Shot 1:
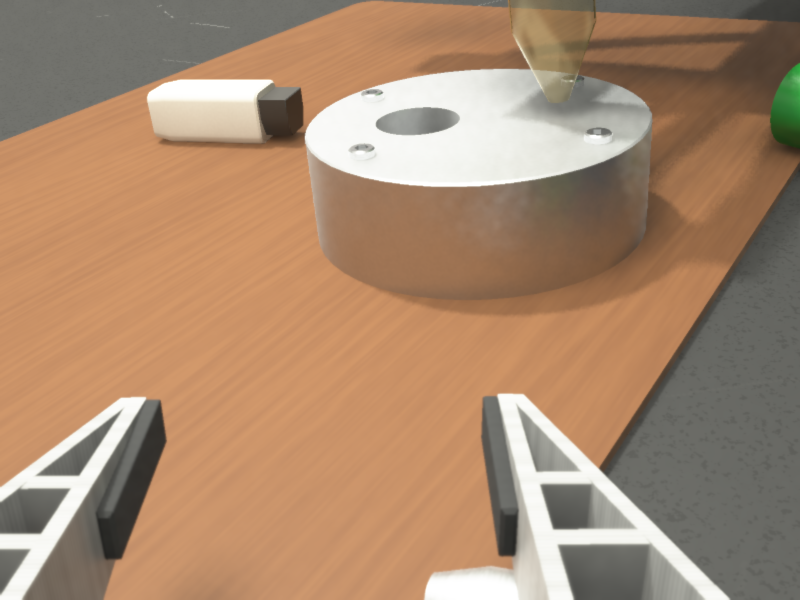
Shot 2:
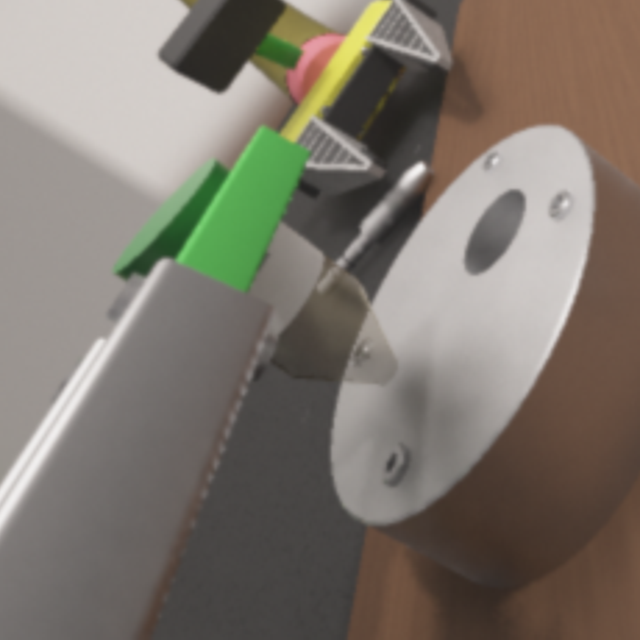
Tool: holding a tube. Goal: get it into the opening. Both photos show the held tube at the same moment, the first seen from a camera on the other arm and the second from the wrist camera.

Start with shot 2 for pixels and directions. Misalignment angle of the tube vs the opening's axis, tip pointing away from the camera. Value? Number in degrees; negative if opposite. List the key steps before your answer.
If it were straight, the tube would be seen about 66° from end-on
It's seen about 62° from end-on
Its rear end leans 66 - 62 = 4° closer to the camera, so its tip points farther from the camera
So: 4
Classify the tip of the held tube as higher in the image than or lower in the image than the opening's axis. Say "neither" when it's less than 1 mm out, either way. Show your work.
Tip at [389, 372], opening at [494, 230]
Gap along the axis ≈ 2.4 mm
Pushed straight in, it lands at [399, 378]
Its miss has a component of 175.9 px down in the image
Scale that way ≈ 5.38 px/mm
Offset = 175.9 / 5.38 = 32.7 mm
So: lower
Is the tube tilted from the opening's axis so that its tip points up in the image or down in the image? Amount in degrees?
4° down
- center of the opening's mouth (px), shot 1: [417, 120]
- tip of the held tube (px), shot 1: [558, 99]
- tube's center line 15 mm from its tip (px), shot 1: [553, 34]
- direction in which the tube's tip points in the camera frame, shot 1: [0.15, 0.88, 0.44]
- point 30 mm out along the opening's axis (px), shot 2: [384, 151]
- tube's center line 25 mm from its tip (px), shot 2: [293, 303]
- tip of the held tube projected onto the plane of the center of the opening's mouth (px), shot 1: [558, 109]
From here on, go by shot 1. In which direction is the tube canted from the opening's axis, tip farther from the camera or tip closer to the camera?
closer
